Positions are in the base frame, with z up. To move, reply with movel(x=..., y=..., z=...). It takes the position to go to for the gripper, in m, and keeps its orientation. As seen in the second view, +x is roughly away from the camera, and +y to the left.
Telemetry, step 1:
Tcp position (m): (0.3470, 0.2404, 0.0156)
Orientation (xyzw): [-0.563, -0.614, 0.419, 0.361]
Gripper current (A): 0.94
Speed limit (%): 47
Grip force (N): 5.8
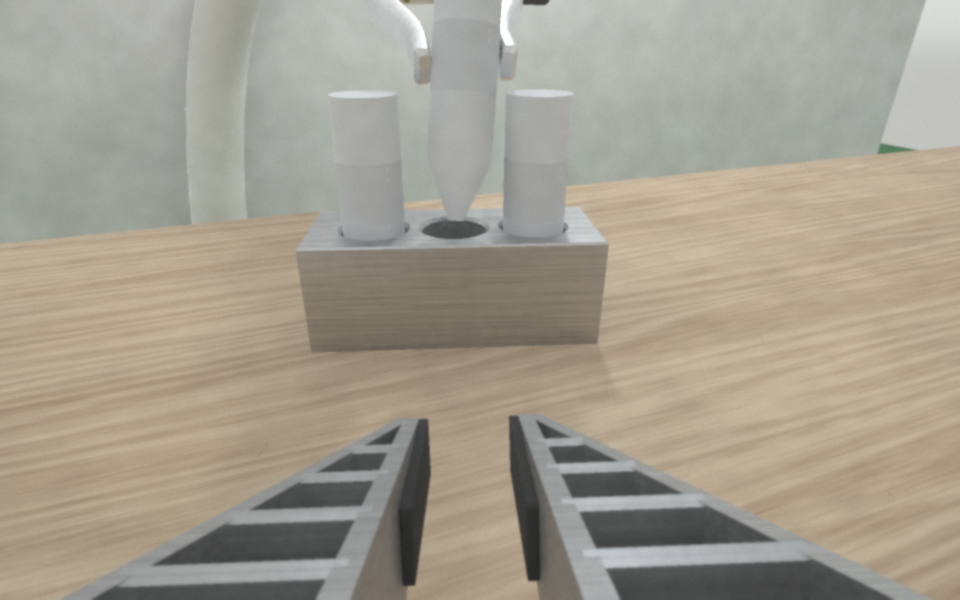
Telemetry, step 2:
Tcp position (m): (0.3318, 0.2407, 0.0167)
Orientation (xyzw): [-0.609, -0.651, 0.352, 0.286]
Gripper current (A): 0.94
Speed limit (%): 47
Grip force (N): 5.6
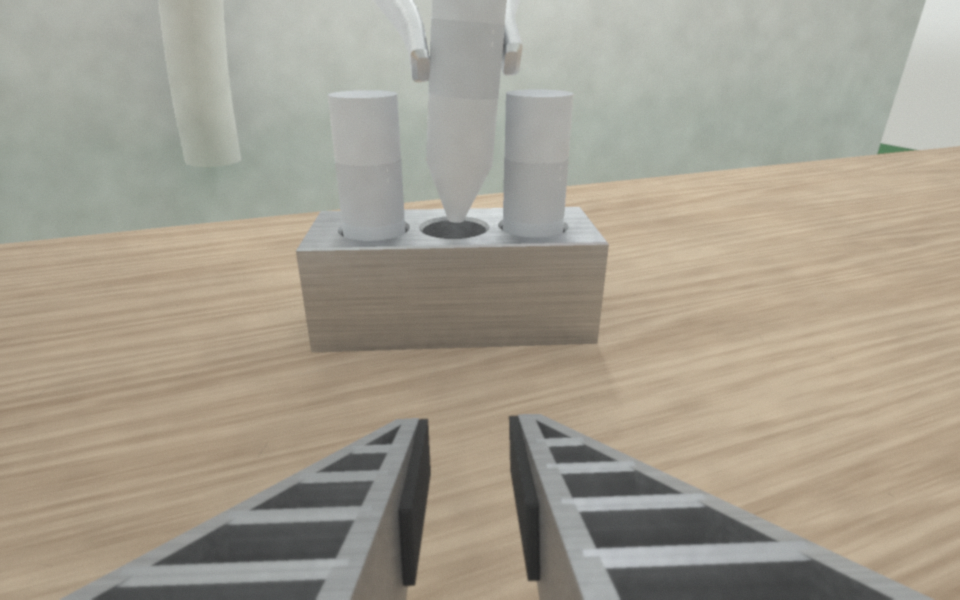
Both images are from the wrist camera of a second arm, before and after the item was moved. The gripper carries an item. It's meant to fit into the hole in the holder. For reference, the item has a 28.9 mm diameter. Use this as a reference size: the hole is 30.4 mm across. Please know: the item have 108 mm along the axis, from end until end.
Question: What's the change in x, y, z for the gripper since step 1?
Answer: (-0.0152, 0.0003, 0.0011)

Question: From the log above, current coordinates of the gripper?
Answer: (0.3318, 0.2407, 0.0167)
